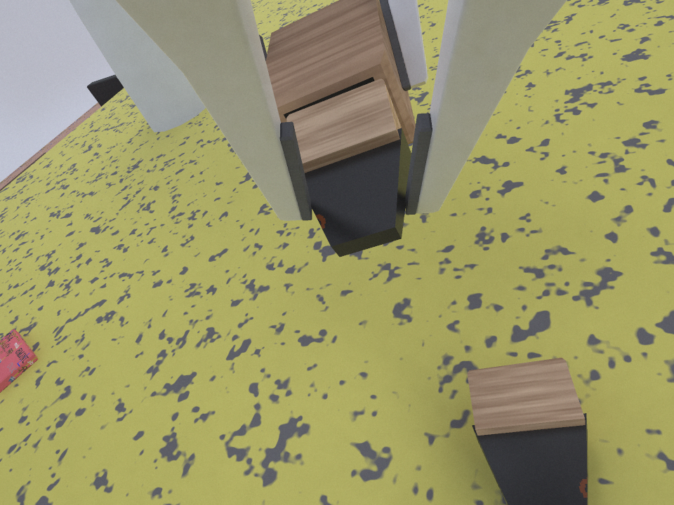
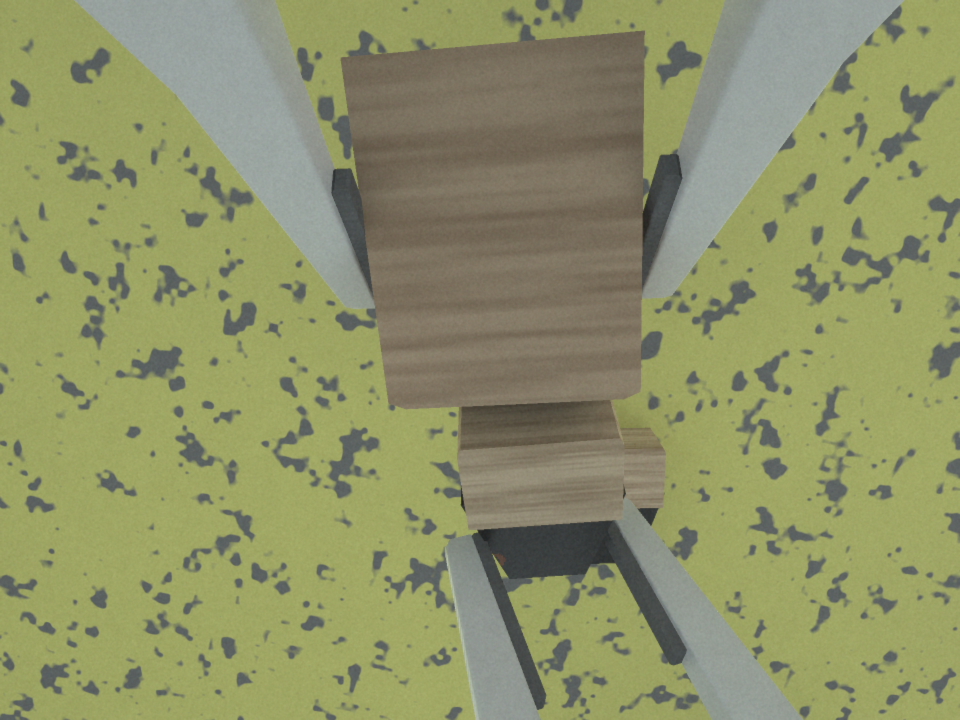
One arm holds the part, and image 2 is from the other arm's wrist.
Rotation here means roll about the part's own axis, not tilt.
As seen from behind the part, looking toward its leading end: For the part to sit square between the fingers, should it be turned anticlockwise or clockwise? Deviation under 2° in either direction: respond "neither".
Clockwise

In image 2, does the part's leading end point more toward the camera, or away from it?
Toward

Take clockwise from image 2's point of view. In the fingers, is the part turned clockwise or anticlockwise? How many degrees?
Clockwise, 18°

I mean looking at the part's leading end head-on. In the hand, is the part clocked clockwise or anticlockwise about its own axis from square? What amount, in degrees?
Clockwise, 18°

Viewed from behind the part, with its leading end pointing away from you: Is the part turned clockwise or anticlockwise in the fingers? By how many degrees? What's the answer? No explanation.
Anticlockwise, 18°
